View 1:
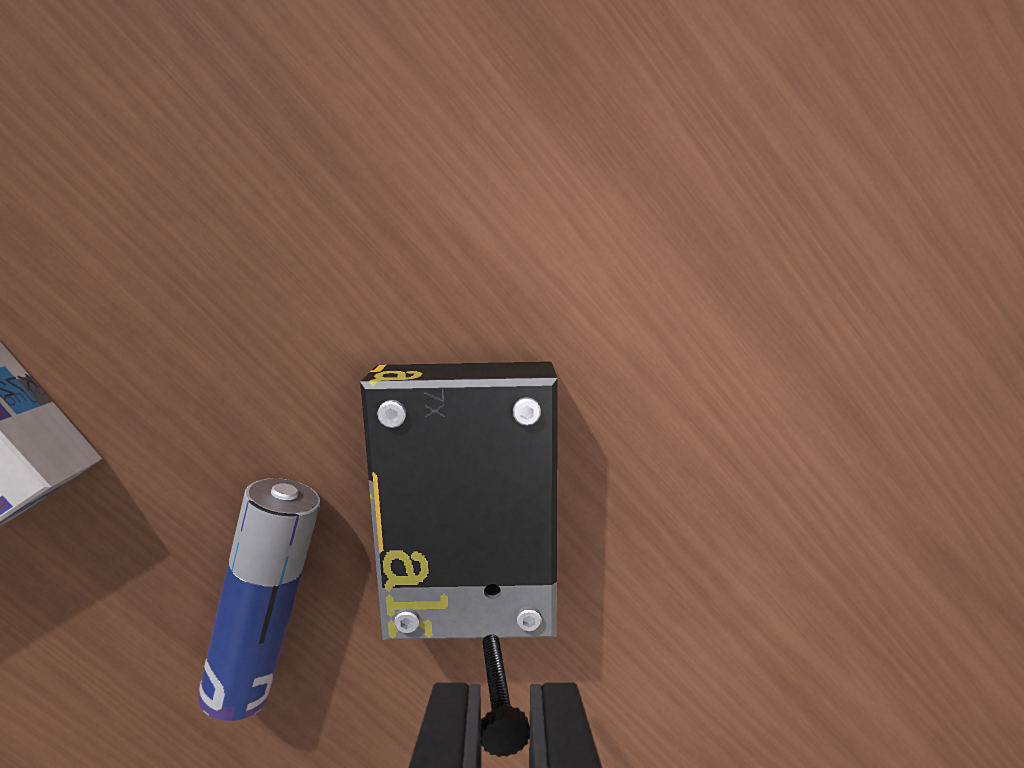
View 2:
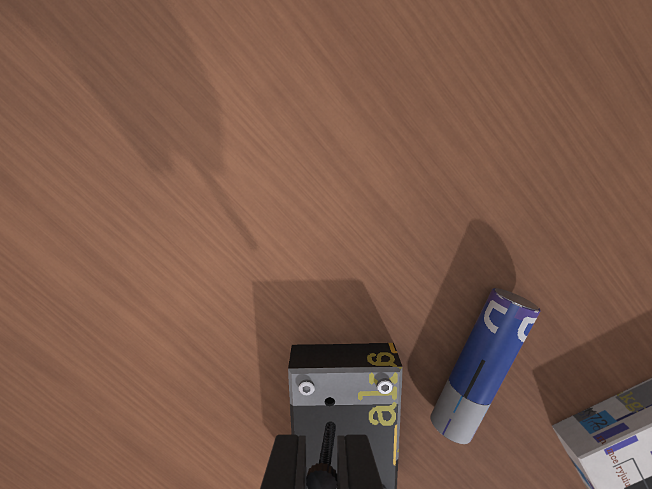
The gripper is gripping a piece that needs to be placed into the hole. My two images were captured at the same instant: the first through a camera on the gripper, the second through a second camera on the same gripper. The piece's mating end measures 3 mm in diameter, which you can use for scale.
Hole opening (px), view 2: (329, 401)
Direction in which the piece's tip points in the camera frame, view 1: [-0.13, -0.31, 0.94]
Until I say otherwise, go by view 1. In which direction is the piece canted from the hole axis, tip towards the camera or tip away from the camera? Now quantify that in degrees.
Towards, 3°
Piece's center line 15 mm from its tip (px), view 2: (323, 469)
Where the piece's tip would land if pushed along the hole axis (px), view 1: (492, 599)
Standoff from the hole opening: 11.9 mm
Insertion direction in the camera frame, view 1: [0.00, -0.26, 0.97]
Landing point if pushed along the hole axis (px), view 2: (329, 397)
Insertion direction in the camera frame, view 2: [0.00, -0.27, 0.96]
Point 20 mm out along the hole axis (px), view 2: (331, 454)
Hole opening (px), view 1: (492, 591)
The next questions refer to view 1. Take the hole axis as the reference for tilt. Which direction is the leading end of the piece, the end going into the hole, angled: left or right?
left
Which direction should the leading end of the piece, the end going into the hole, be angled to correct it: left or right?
right
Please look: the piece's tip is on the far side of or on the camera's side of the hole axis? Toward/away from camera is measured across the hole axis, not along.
Far side
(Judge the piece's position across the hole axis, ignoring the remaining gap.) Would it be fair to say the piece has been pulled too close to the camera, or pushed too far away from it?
pushed
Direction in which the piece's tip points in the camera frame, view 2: [0.13, -0.21, 0.97]
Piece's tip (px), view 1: (490, 640)
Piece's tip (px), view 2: (330, 425)
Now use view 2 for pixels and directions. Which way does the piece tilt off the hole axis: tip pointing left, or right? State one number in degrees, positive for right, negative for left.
8
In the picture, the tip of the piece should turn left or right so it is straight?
left
